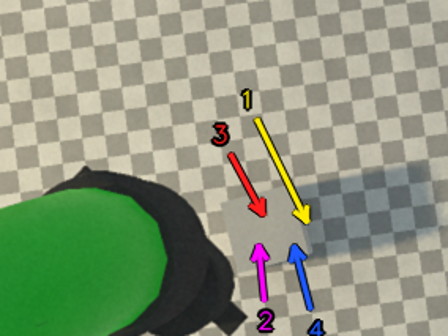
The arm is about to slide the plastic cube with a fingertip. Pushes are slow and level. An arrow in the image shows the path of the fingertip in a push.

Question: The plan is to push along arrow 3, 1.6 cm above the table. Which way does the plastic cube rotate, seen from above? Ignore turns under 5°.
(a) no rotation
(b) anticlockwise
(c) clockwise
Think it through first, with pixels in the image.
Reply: The push goes from (230, 155) to (262, 213).
In the image, it goes mostly down.
The center of mass is at (267, 228).
The push's line passes through the center of mass.
Pushing down, through the center of mass, slides it with almost no turn.
Answer: a
